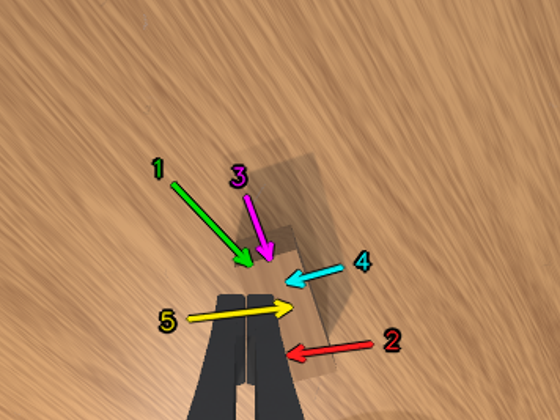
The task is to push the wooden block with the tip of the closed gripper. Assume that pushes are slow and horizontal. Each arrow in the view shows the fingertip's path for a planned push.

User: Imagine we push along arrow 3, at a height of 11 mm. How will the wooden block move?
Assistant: It slides along with almost no turn.
